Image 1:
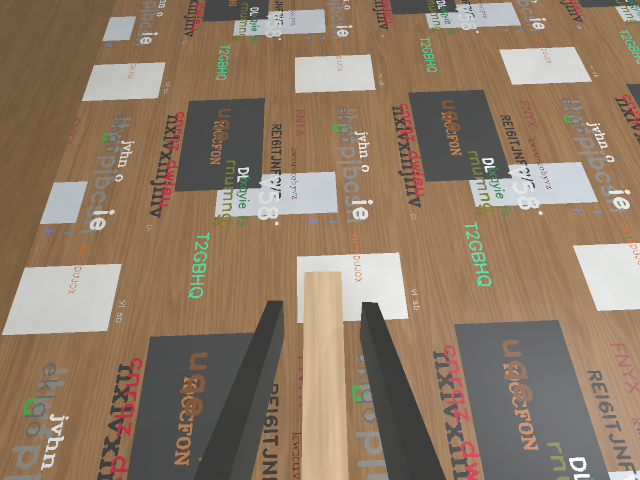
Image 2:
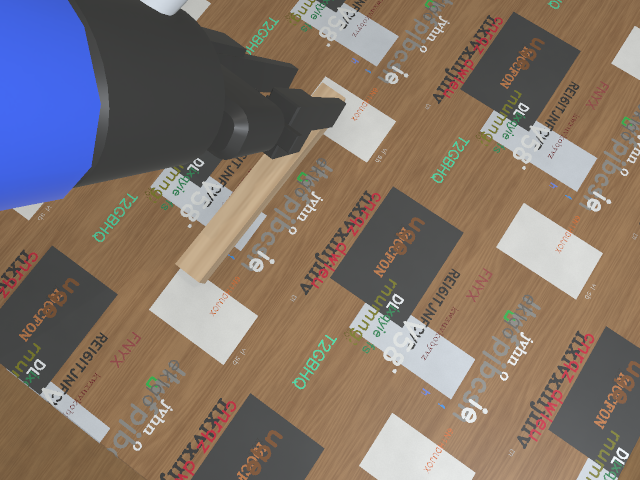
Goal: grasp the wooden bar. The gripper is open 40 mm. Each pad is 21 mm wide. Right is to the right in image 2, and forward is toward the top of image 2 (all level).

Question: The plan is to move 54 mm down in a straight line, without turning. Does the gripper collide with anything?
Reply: Yes.
